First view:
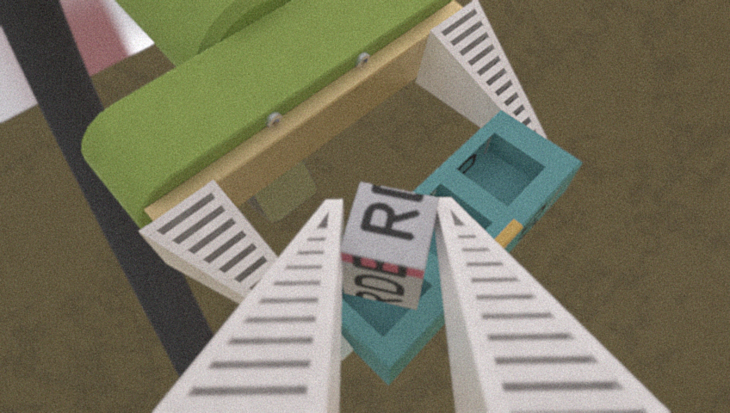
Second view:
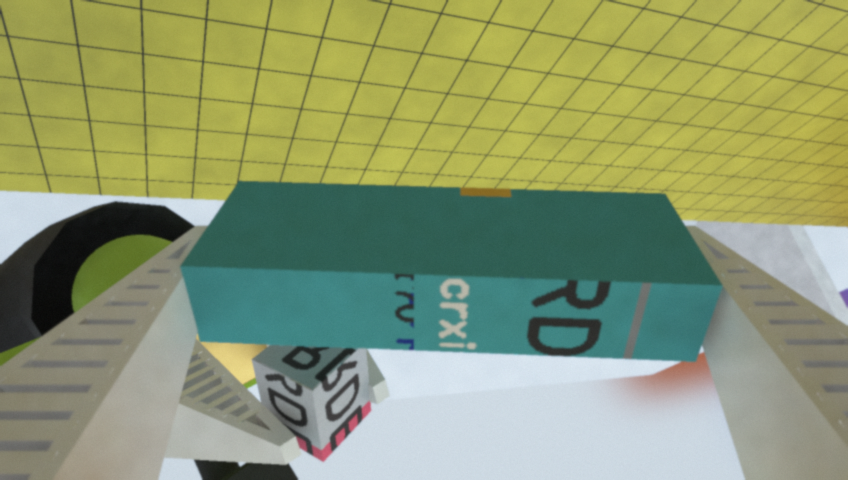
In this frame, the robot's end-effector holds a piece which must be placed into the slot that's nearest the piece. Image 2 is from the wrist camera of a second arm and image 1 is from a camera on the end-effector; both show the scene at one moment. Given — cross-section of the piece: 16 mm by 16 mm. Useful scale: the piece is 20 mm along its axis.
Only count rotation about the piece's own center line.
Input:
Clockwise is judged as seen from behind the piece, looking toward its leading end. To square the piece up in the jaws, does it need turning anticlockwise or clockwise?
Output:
anticlockwise
